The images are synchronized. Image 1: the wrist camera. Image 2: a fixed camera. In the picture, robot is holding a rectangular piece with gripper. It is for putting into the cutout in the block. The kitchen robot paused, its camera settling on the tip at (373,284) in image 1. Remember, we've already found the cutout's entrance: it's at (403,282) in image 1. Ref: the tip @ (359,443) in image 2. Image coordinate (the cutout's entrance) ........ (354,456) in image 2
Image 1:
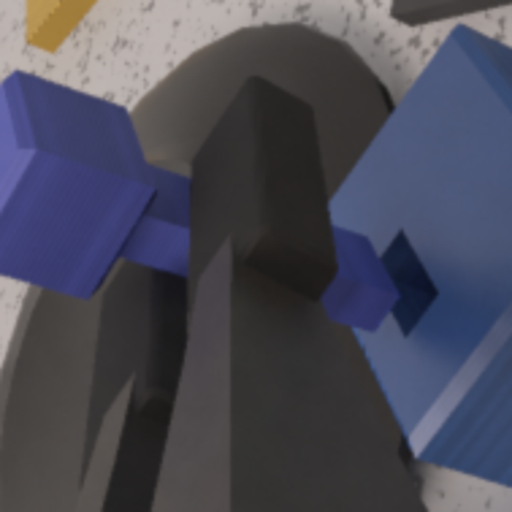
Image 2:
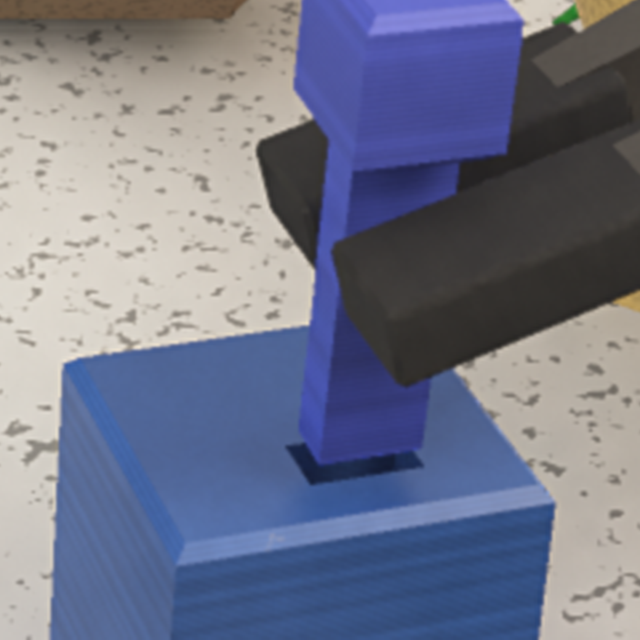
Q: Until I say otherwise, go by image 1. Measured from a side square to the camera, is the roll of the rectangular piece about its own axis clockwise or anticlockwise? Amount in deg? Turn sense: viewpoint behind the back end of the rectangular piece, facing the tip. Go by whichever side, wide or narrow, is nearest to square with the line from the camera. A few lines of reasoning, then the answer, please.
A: Across its tip, its midline runs from (361,303) to (386,266)
Square to the camera, that would run from (367,308) to (380,260)
So it's rolled about 30° clockwise
Final answer: 30° clockwise

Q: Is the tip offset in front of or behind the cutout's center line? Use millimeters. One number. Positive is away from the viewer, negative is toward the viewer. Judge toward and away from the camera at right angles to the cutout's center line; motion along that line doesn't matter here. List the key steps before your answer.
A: Image 1: tip at (373,284), cutout at (403,282)
Image 2: tip at (359,443), cutout at (354,456)
Let g be the gap along the axis, d the offset away from image 1's camera, and s the offset downward in image 1
s ≈ 1.2 mm
In image 1 it looks 2.5 mm out along the axis: 0.8 g + 0.6 d = 2.5
In image 2 it looks 1.0 mm out along the axis: 0.83 g - 0.45 d - 0.33 s = 1.0
Solving: g = 2.3 mm, d = 1.1 mm
Final answer: 1.1

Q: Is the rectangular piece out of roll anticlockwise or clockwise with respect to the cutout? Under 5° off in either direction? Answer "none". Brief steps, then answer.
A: Across its tip, its midline runs from (361,303) to (386,266)
Matched to the cutout, that would run from (361,303) to (386,266)
So it's rolled about 0°
Final answer: none

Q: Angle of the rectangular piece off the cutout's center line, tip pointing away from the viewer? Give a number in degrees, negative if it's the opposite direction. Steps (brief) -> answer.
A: If it were straight, the rectangular piece would be seen about 54° from end-on
It's seen about 55° from end-on
Its back end leans 55 - 54 = 1° away from the viewer, so its tip points toward the viewer
Final answer: -1
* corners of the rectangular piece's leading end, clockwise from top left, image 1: (370,237), (402,296), (377,334), (346,273)
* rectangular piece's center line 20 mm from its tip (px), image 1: (194,228)
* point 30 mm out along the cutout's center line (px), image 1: (136,182)
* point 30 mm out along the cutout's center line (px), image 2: (386,116)
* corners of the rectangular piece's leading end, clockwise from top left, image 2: (297,434), (399,418), (421,452), (318,468)
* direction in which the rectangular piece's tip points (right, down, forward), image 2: [-0.09, 0.89, 0.44]
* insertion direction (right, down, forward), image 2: [-0.07, 0.91, 0.41]
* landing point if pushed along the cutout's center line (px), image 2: (357,468)
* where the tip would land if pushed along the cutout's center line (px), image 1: (392,291)
